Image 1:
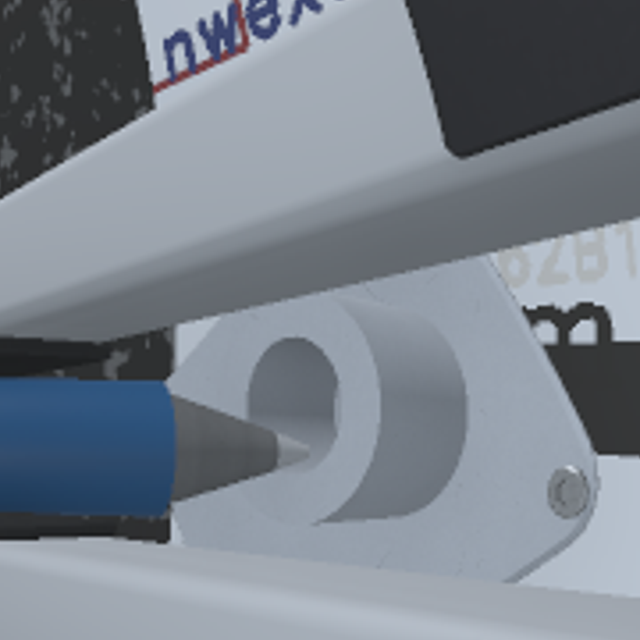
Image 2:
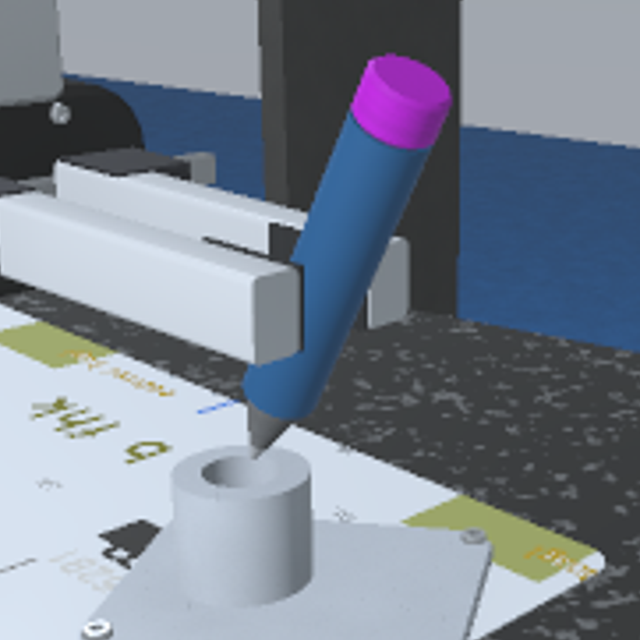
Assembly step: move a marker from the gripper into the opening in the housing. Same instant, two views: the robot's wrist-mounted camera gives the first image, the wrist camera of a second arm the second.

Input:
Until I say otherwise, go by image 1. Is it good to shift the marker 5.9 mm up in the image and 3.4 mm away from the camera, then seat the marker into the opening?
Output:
No. Swing the marker's tail end 29° towards the camera, pivoting on its leading end. Then make that move, and guide it straight in.
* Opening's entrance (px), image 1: [292, 405]
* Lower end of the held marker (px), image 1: [307, 452]
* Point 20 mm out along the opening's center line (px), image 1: [197, 400]
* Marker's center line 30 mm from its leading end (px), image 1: [102, 447]
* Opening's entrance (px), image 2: [241, 471]
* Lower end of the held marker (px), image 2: [252, 457]
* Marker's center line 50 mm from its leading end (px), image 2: [319, 299]
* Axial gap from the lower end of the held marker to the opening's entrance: 0.6 mm
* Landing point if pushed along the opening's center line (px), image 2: [252, 459]
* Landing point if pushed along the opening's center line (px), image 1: [309, 452]

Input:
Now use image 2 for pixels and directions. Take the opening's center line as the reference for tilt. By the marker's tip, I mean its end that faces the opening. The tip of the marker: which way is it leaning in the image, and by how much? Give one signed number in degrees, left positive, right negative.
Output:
17°
